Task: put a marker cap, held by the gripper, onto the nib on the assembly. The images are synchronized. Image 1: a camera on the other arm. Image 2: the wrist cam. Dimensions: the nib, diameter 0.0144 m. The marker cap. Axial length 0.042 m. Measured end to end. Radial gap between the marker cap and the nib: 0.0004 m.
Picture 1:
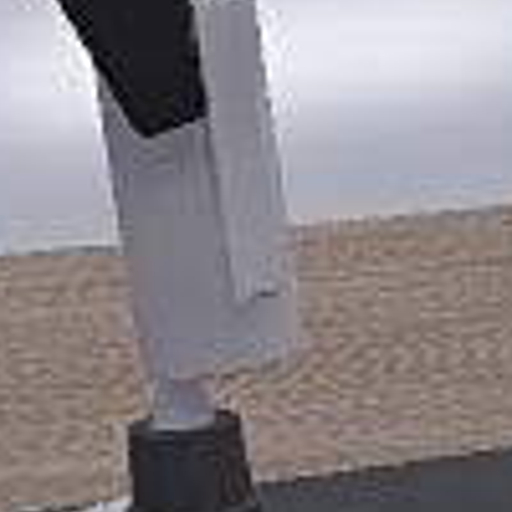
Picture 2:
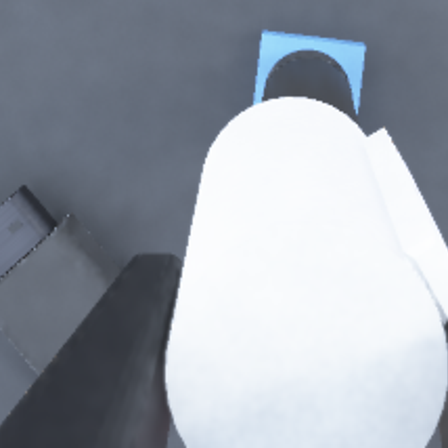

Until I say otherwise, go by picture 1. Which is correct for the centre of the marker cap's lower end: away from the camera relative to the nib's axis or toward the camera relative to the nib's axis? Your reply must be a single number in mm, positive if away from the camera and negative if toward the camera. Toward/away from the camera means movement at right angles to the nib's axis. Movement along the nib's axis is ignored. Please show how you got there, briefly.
Picture 1: leading end at (223, 356), nib at (176, 370)
Picture 2: leading end at (291, 187), nib at (309, 237)
Let g be the gap along the axis, d the offset away from picture 1's camera, and s the offset to the right in picture 1
s ≈ 5.4 mm
In picture 1 it looks 0.9 mm out along the axis: 0.98 g + 0.2 d = 0.9
In picture 2 it looks -1.8 mm across the axis (right is positive): -1.0 d - 0.07 s = -1.8
Solving: g = 0.6 mm, d = 1.4 mm
So: 1.4

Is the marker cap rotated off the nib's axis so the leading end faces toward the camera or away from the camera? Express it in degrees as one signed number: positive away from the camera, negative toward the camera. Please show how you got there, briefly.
If it were straight, the marker cap would be seen about 78° from end-on
It's seen about 76° from end-on
Its back end leans 78 - 76 = 2° toward the camera, so its leading end points away from the camera
So: 2

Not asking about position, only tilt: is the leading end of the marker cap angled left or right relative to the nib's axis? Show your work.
Leading end at (223, 356)
20 mm back along its center line: (197, 185)
If it were straight, that would be at (202, 184)
The difference has a component of 5.9 px left
At about 8.89 px/mm, that's 5.9 / 8.89 = 0.7 mm
Its back end leans asin(0.7 / 20) = 2° that way, so its leading end points right
So: right

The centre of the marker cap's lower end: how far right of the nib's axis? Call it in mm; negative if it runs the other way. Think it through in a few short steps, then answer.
Leading end at (223, 356), nib at (176, 370)
Gap along the axis ≈ 0.6 mm
Pushed straight on, it lands at (223, 362)
Its miss has a component of 47.7 px right
Scale that way ≈ 8.77 px/mm
Offset = 47.7 / 8.77 = 5.4 mm
So: 5.4
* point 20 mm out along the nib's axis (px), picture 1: (155, 196)
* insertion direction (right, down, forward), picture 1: [0.11, 0.98, 0.15]
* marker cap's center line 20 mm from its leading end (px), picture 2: (297, 254)
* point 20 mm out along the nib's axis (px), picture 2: (310, 307)
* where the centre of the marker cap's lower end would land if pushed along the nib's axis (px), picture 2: (291, 186)
